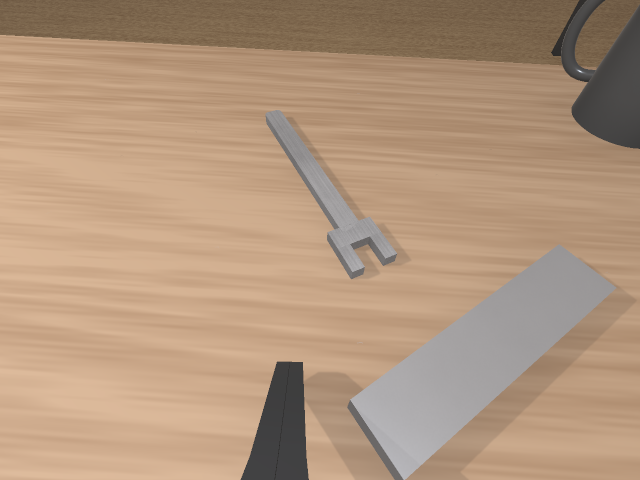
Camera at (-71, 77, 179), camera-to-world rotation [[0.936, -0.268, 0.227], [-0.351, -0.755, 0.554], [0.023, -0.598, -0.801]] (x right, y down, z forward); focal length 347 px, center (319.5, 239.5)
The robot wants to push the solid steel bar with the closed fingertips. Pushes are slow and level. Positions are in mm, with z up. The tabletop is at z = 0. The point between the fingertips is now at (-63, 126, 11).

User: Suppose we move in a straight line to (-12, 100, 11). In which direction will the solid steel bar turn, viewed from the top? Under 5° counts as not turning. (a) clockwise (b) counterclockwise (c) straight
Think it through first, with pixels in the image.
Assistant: The push goes from (290, 370) to (413, 385).
In the image, it goes mostly right.
The center of mass is at (491, 343).
The push's line passes below the center of mass.
Pushing right, below the center of mass, turns it counterclockwise.
Answer: b

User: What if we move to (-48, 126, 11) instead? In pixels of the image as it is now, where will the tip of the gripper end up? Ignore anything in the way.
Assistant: (319, 359)
